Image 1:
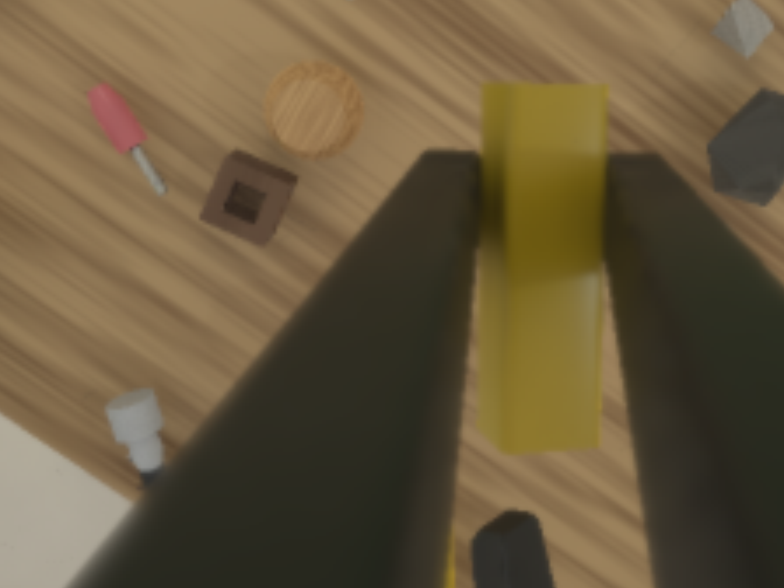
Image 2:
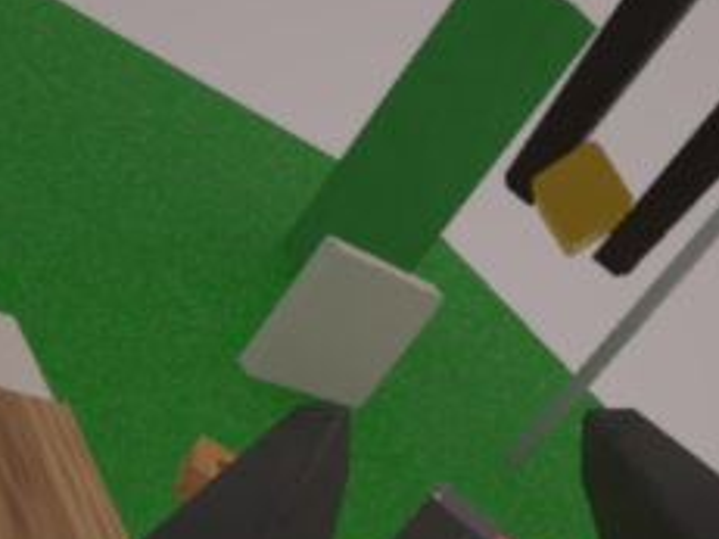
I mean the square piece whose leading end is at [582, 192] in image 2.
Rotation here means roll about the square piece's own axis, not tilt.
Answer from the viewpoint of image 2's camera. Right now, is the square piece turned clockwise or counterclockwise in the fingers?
Clockwise
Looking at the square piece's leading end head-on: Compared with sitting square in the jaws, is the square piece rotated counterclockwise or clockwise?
Clockwise
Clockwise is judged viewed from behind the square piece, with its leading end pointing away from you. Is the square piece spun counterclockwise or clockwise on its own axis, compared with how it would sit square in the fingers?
Counterclockwise
